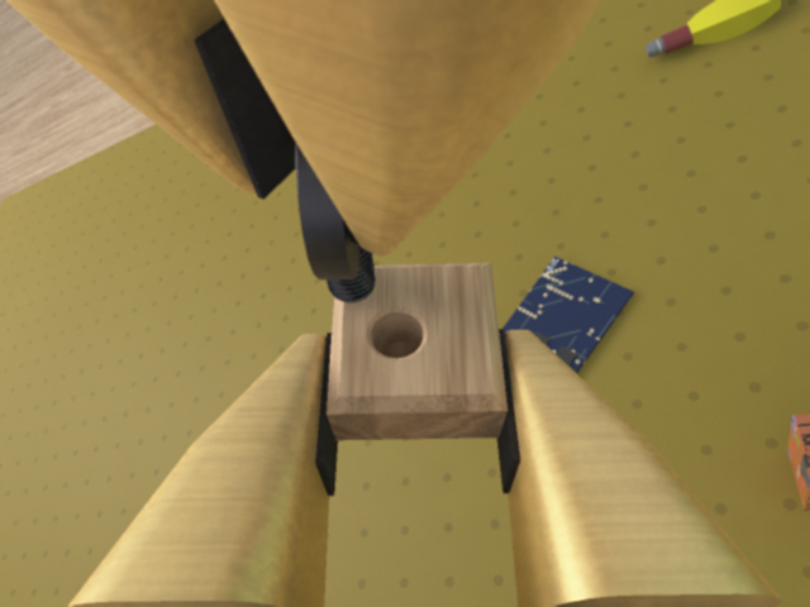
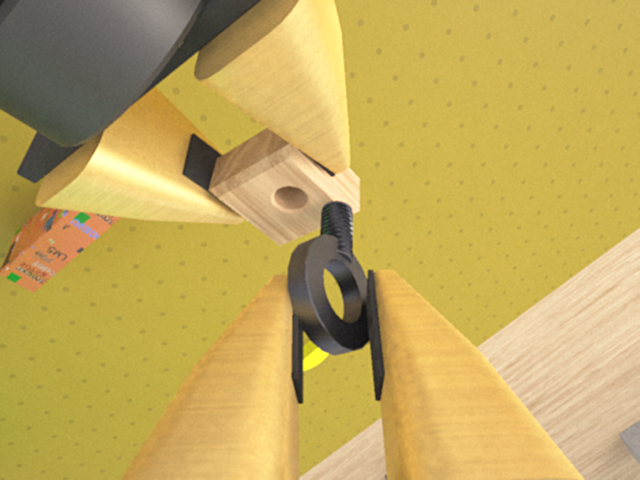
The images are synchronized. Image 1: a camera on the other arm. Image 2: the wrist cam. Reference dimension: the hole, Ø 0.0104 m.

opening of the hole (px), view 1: (396, 332)
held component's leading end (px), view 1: (352, 283)
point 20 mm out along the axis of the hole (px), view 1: (392, 273)
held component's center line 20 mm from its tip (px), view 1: (340, 219)
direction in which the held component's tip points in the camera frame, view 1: [0.02, 0.54, 0.84]
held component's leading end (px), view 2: (337, 210)
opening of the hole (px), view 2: (290, 200)
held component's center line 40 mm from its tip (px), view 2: (332, 328)
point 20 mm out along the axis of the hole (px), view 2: (284, 253)
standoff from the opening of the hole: 0 mm
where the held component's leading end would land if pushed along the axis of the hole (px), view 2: (337, 209)
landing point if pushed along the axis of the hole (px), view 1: (352, 284)
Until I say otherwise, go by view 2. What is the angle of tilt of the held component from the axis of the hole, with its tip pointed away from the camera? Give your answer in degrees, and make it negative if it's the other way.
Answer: 0
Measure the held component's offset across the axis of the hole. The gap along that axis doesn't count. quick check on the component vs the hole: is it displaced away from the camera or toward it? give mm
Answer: away from the camera, 3 mm
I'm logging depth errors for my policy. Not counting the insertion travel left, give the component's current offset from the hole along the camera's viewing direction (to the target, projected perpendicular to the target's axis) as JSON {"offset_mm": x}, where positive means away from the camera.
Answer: {"offset_mm": 3}
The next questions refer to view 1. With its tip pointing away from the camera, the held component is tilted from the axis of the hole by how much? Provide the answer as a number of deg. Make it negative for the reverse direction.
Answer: 0
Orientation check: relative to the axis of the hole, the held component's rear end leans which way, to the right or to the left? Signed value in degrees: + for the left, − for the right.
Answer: 0
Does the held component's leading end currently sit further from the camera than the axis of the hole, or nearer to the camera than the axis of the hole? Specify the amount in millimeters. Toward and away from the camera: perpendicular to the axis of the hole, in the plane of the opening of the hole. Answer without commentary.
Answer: further, 13 mm
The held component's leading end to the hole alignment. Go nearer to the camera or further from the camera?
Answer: nearer
